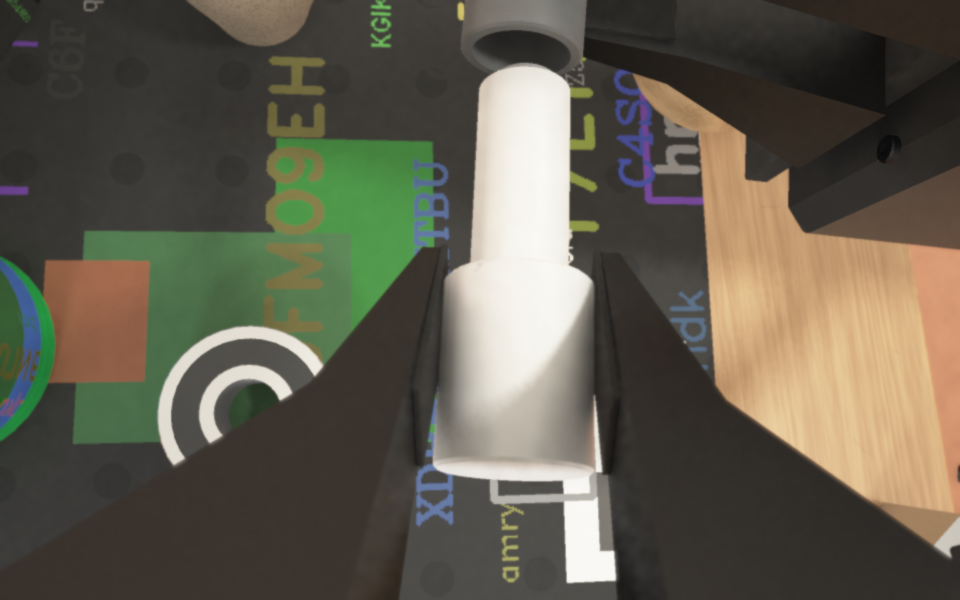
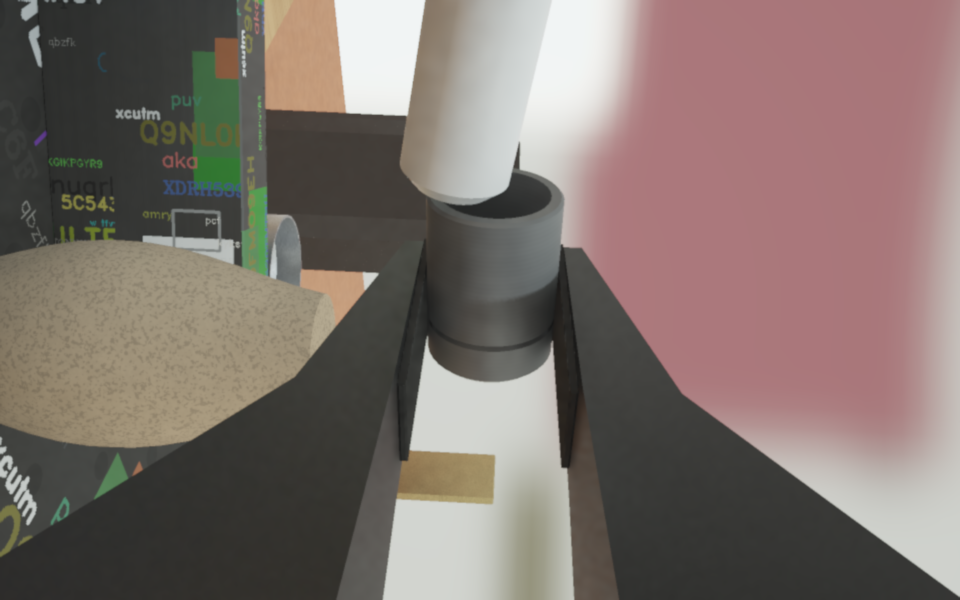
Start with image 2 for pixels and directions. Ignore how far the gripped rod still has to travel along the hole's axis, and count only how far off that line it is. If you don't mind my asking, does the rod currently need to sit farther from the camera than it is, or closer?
farther
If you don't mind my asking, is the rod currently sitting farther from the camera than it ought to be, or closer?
closer
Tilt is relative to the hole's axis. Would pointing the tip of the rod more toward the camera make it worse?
No
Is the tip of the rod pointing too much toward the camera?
No
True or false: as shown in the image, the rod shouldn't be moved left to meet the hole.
True
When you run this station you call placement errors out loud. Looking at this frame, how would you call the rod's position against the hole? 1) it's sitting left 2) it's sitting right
1
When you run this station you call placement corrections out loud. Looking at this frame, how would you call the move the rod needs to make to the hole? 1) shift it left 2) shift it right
2
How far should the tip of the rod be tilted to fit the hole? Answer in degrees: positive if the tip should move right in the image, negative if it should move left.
+10°
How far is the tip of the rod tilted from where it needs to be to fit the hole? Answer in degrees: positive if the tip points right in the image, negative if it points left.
-10°
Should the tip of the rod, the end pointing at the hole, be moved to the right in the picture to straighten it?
Yes
